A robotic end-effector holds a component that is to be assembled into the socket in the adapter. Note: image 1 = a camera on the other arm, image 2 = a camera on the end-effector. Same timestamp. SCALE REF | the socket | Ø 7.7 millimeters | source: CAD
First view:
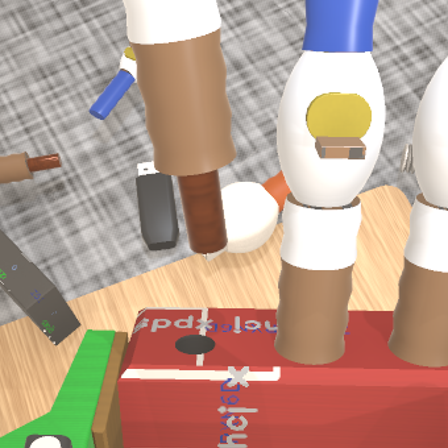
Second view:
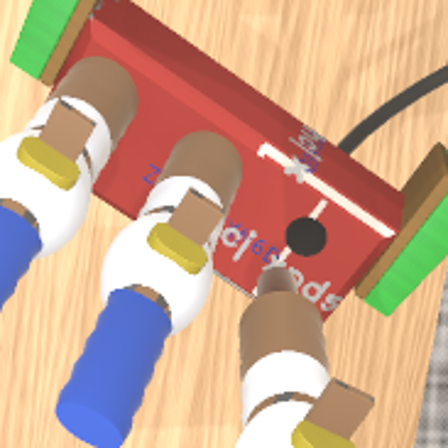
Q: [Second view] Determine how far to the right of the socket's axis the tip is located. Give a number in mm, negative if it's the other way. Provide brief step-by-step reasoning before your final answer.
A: Tip at (276, 284), socket at (306, 237)
Gap along the axis ≈ 19.6 mm
Pushed straight in, it lands at (292, 231)
Its miss has a component of 14.7 px to the left
Scale that way ≈ 5.57 px/mm
Offset = 14.7 / 5.57 = 2.6 mm
So: -2.6
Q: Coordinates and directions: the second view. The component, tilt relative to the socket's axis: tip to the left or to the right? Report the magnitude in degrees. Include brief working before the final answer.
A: Tip at (276, 284)
30 mm back along its center line: (285, 378)
If it were straight, that would be at (247, 383)
The difference has a component of 34.5 px to the right
At about 6.78 px/mm, that's 34.5 / 6.78 = 5.1 mm
Its back end leans asin(5.1 / 30) = 10° that way, so its tip points to the left
So: 10° left
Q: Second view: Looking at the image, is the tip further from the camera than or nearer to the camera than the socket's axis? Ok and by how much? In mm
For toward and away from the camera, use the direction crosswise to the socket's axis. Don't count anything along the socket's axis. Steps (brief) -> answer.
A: The second view: tip at (276, 284), socket at (306, 237)
The first view: tip at (208, 244), socket at (195, 344)
Let g be the gap along the axis, d the offset away from the second view's camera, and s the offset to the right in the second view
s ≈ -2.6 mm
In the second view it looks 8.6 mm out along the axis: 0.45 g + 0.89 d + 0.01 s = 8.6
In the first view it looks 17.2 mm out along the axis: 0.87 g + 0.48 d - 0.14 s = 17.2
Solving: g = 19.4 mm, d = -0.1 mm
So: 0.1 mm nearer
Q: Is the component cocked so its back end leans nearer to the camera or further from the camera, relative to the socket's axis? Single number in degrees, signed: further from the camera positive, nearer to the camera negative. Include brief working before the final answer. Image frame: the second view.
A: Tip at (276, 284)
30 mm back along its center line: (285, 378)
If it were straight, that would be at (247, 383)
The difference has a component of 12.6 px nearer to the camera
At about 5.7 px/mm, that's 12.6 / 5.7 = 2.2 mm
Its back end leans asin(2.2 / 30) = 4° that way, so its tip points further from the camera
So: -4
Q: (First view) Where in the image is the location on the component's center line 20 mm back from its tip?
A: (190, 128)
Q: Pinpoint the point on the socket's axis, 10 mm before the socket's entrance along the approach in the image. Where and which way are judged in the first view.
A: (194, 296)
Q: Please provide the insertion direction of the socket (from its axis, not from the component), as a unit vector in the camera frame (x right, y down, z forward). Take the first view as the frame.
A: [-0.01, 0.86, 0.52]
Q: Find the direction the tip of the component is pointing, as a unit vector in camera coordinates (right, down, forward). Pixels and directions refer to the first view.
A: [0.13, 0.78, 0.61]
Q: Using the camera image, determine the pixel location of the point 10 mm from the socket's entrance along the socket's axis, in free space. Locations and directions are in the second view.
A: (298, 263)
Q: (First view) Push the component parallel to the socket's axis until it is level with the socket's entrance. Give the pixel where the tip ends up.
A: (209, 343)
